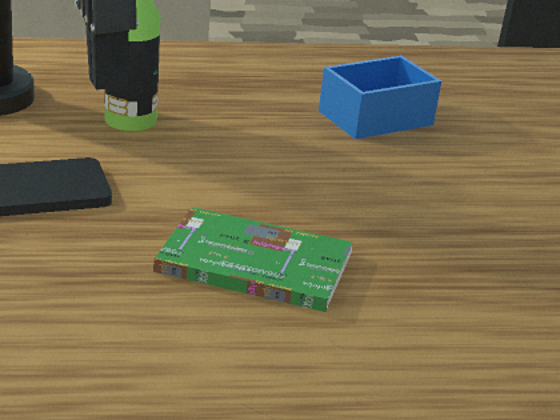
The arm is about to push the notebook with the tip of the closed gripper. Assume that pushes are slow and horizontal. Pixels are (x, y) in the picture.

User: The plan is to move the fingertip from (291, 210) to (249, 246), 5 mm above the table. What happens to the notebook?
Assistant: It slides, and turns counterclockwise by about 15° (seen from above).
